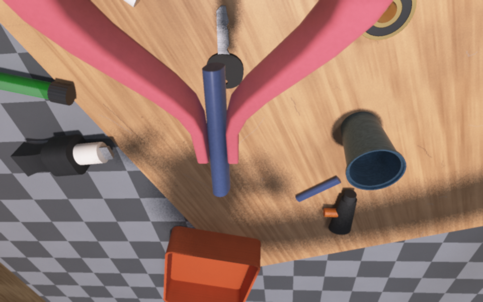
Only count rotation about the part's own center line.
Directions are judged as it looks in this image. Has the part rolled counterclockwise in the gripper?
No
